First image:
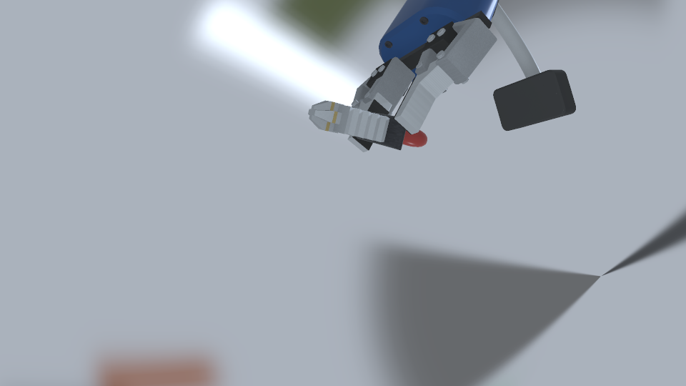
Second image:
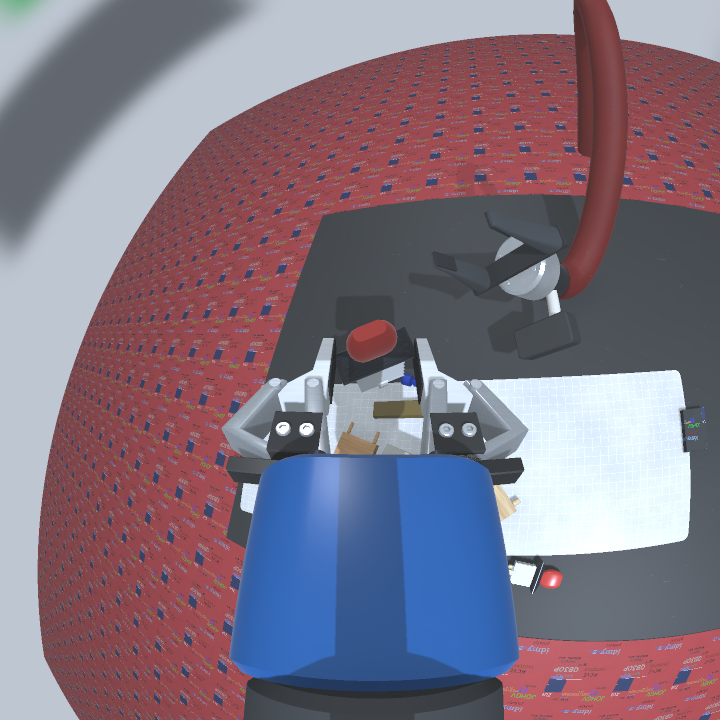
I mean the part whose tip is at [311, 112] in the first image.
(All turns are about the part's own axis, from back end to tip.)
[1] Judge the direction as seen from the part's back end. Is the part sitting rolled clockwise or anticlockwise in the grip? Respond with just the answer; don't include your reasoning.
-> anticlockwise

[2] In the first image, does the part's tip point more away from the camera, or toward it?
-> toward
